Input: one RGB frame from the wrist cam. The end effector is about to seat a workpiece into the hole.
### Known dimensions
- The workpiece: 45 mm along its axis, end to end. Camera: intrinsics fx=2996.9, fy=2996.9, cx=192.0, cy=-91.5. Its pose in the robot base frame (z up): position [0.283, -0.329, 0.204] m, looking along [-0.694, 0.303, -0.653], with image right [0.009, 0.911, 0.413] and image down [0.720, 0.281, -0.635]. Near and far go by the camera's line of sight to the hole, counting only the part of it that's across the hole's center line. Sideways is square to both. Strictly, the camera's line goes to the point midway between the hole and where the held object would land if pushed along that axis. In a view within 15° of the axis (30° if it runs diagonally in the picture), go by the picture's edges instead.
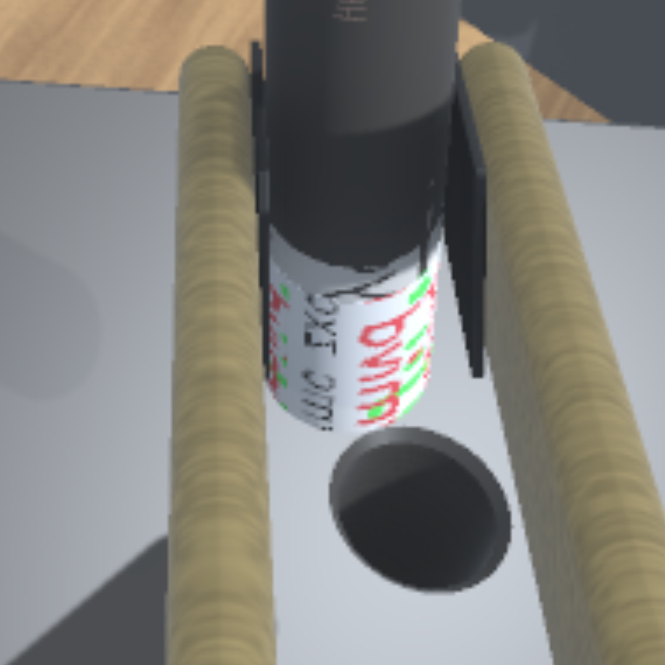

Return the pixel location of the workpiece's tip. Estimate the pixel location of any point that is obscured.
(345, 363)

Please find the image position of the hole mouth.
(420, 508)

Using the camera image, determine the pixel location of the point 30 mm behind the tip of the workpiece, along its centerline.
(359, 65)

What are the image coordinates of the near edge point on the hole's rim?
(389, 569)

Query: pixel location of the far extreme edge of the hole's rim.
(451, 449)

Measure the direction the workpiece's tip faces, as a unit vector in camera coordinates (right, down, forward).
[0.01, 0.66, 0.75]

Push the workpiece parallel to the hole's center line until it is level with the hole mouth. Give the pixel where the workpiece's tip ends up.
(283, 486)

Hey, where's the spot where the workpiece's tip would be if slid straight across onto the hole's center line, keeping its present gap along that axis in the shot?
(489, 387)

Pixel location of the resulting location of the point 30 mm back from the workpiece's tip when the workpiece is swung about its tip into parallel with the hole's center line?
(496, 63)

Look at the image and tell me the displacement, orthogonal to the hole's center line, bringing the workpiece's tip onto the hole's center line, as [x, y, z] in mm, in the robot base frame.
[0.2, 9.3, 1.7]

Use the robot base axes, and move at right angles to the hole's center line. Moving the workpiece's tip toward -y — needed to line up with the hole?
no

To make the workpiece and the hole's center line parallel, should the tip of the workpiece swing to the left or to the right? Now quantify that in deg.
left, 13°

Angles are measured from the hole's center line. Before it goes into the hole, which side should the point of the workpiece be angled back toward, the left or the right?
It should be angled back toward the left.

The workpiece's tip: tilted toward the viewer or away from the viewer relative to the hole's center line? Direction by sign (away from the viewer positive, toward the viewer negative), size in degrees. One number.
8

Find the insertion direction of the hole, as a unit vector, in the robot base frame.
[-0.02, 0.18, -0.98]
